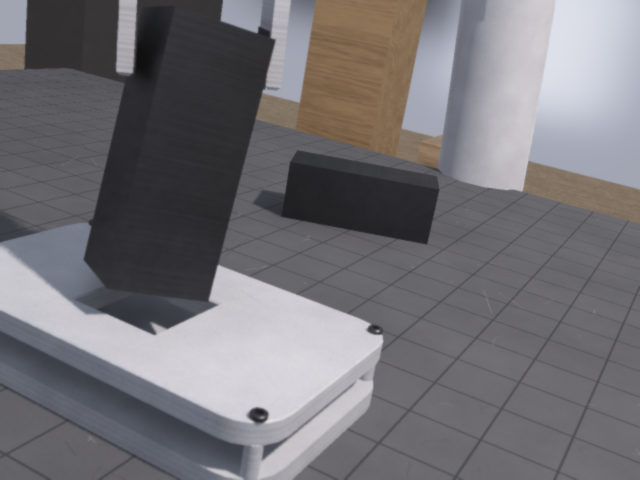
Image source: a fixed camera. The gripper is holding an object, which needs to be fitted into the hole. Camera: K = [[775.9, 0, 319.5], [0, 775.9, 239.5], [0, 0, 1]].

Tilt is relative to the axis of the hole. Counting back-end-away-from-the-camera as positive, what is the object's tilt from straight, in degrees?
10 degrees

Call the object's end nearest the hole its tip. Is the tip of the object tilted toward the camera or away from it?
toward

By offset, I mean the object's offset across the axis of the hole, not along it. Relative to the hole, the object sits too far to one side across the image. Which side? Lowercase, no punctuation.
left

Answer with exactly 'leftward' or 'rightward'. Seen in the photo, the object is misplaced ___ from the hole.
leftward

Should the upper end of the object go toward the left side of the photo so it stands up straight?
Yes

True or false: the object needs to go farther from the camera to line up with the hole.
False

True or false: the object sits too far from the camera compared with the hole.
True

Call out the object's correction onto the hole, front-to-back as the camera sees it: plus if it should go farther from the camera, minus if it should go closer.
-2.0 mm
